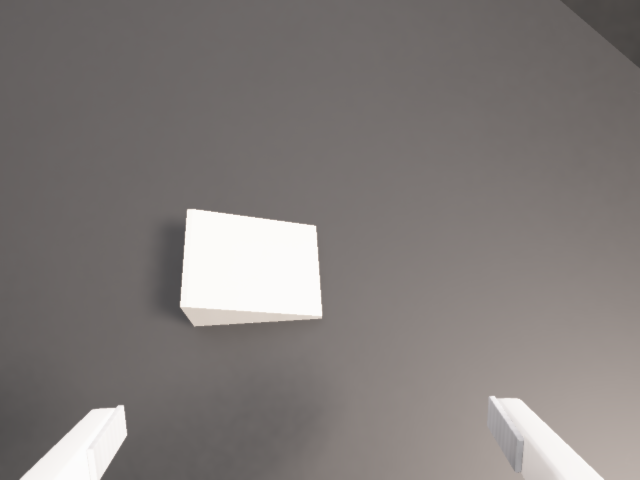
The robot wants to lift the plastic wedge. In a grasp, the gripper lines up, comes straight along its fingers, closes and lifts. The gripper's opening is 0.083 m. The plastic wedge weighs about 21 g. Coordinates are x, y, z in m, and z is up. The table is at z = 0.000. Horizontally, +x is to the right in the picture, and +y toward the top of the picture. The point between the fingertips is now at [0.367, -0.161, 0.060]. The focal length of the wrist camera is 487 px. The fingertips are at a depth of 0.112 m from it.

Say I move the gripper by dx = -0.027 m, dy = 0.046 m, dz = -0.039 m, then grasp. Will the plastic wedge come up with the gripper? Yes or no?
No
